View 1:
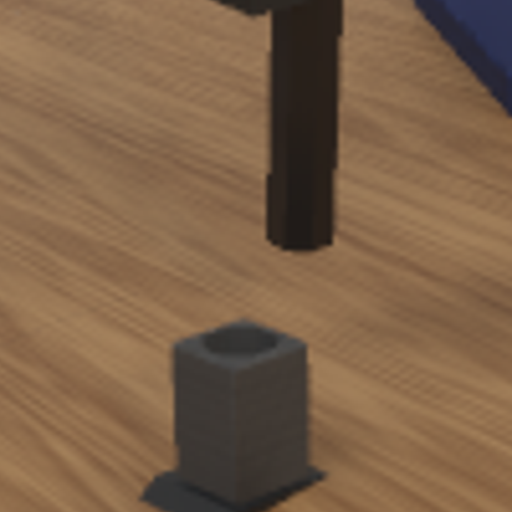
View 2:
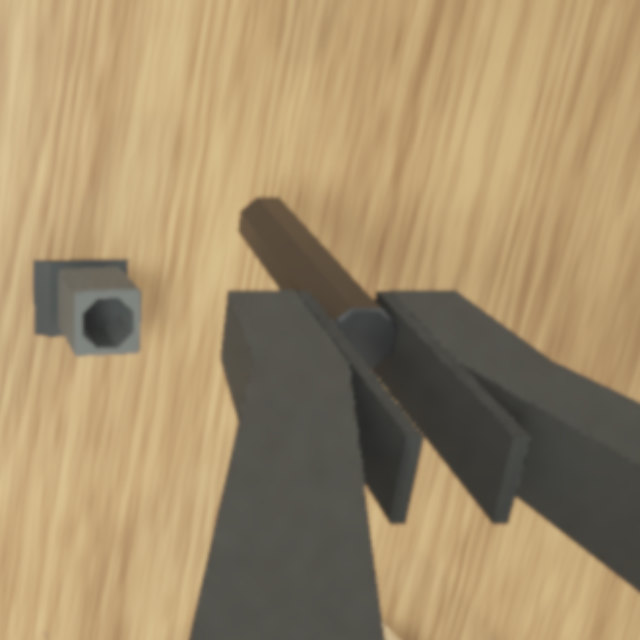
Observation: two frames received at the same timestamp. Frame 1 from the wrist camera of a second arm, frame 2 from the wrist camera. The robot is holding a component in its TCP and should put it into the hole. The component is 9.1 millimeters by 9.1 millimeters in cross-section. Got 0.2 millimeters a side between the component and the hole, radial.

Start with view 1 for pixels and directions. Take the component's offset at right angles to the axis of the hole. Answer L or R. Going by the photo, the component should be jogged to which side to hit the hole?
L
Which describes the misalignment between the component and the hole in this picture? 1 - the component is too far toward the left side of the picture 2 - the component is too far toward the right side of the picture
2
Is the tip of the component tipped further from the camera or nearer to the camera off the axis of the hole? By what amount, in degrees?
10° further
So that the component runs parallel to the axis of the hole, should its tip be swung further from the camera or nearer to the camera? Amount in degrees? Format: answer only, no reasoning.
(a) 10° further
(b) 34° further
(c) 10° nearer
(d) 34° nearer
c
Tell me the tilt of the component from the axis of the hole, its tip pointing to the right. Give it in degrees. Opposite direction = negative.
-2
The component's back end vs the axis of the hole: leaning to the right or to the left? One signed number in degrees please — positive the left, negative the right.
-2
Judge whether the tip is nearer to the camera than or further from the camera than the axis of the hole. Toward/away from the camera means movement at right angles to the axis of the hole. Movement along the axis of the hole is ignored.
Further
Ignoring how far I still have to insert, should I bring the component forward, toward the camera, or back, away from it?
I should bring it forward.
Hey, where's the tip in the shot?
(300, 237)
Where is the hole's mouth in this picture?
(239, 341)
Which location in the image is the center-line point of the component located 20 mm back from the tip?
(304, 103)
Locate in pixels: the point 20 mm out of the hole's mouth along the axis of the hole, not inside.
(234, 184)
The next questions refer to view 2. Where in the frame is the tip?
(264, 220)
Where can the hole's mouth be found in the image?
(107, 323)
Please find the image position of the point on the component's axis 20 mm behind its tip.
(298, 263)
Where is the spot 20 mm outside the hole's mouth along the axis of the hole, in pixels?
(133, 358)
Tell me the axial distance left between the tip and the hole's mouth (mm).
2.6
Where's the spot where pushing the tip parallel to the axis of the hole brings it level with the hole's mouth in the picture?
(258, 218)
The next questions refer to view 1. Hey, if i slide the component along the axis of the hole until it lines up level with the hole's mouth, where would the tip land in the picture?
(300, 256)
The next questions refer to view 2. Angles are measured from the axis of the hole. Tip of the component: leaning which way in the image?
Right
